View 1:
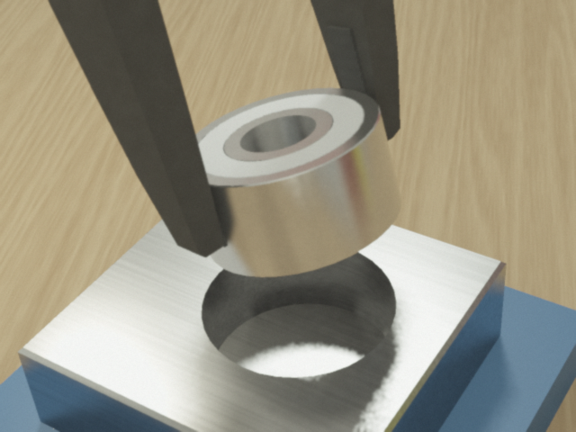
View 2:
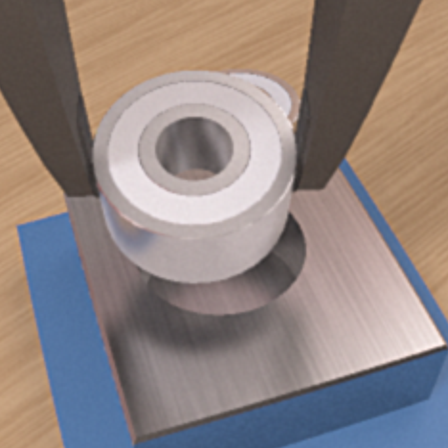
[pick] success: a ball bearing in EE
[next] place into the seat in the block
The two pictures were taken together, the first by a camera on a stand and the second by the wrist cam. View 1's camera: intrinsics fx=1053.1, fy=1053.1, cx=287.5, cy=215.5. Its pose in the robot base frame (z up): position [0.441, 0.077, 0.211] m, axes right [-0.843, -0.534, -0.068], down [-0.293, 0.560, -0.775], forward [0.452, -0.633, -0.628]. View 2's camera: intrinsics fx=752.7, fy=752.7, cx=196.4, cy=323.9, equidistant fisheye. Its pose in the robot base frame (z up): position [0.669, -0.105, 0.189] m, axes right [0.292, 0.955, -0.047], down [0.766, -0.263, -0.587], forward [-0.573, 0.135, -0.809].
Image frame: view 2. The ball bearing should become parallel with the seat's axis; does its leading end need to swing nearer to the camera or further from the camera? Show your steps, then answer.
Leading end at (195, 198)
20 mm back along its center line: (194, 152)
If it were straight, that would be at (191, 134)
The difference has a component of 15.2 px nearer to the camera
At about 2.93 px/mm, that's 15.2 / 2.93 = 5.2 mm
Its top leans asin(5.2 / 20) = 15° that way, so its leading end points further from the camera
Final answer: nearer
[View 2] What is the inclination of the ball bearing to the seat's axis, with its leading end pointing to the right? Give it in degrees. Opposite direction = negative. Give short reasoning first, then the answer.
Leading end at (195, 198)
20 mm back along its center line: (194, 152)
If it were straight, that would be at (191, 134)
The difference has a component of 2.3 px to the right
At about 4.58 px/mm, that's 2.3 / 4.58 = 0.5 mm
Its top leans asin(0.5 / 20) = 1° that way, so its leading end points to the left
Final answer: -1
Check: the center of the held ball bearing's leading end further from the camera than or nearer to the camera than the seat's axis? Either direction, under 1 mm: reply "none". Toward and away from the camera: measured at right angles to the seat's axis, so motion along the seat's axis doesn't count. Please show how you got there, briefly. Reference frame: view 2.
View 2: leading end at (195, 198), seat at (220, 245)
View 1: leading end at (303, 219), seat at (298, 303)
Let g be the gap along the axis, d the offset away from view 2's camera, and s the offset to the right in view 2
s ≈ -5.6 mm
In view 2 it looks 11.5 mm out along the axis: 0.67 g + 0.74 d + 0.02 s = 11.5
In view 1 it looks 18.4 mm out along the axis: 0.72 g - 0.54 d - 0.44 s = 18.4
Solving: g = 20.2 mm, d = -2.6 mm
Final answer: nearer
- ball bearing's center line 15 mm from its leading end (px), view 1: (286, 160)
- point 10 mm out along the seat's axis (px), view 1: (295, 271)
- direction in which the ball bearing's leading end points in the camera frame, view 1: [0.26, 0.85, 0.46]
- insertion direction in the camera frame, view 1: [0.07, 0.78, 0.63]
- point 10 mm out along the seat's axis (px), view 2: (219, 219)
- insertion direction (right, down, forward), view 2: [0.05, 0.59, 0.81]
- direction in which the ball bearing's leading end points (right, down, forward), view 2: [0.01, 0.36, 0.93]
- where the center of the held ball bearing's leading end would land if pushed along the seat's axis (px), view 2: (199, 254)
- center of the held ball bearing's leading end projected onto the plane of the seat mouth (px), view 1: (308, 286)
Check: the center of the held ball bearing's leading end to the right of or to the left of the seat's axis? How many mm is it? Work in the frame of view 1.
right, 2.7 mm
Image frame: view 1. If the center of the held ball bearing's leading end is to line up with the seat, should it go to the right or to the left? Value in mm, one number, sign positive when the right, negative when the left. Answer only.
-2.7
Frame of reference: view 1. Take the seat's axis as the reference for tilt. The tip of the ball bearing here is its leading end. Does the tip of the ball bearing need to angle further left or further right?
Further left
